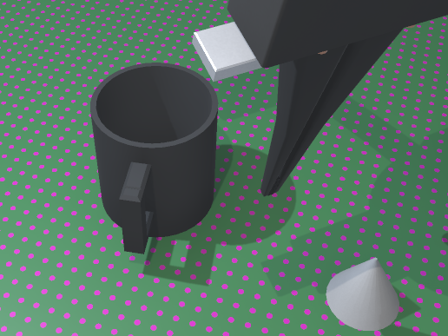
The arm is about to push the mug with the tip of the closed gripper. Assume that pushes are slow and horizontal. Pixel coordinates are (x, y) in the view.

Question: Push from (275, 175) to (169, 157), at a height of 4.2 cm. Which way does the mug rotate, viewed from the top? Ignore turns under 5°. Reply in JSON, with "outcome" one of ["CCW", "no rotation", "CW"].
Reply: {"outcome": "no rotation"}
